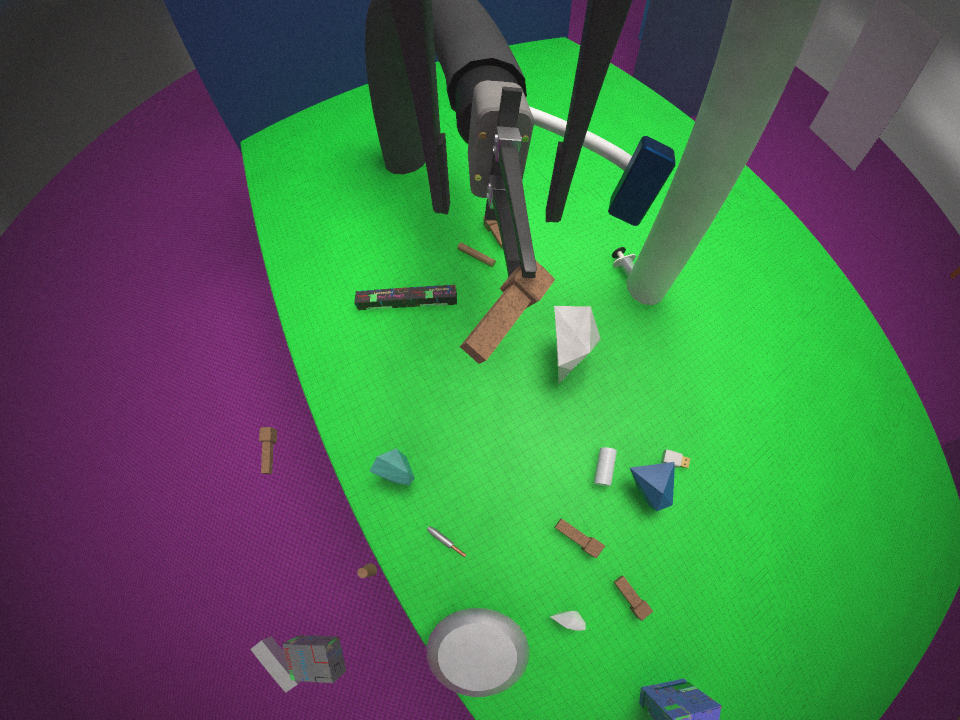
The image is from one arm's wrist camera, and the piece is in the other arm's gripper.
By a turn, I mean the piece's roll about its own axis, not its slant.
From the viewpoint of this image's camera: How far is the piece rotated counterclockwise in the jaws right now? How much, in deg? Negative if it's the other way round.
-24

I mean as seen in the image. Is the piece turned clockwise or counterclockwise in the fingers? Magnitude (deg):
clockwise, 24°
